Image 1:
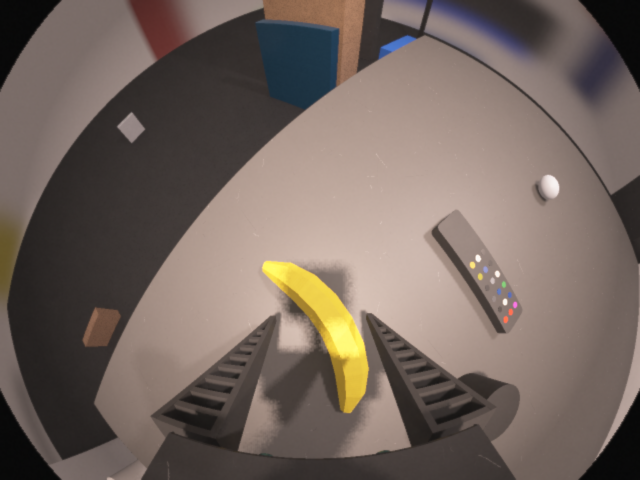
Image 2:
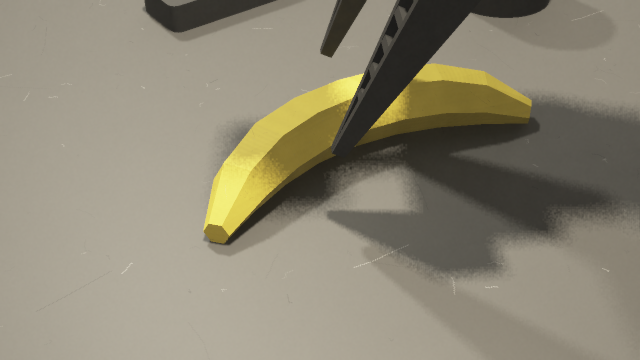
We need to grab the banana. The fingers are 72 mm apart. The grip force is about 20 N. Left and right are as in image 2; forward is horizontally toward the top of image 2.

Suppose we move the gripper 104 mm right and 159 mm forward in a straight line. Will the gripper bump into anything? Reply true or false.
true
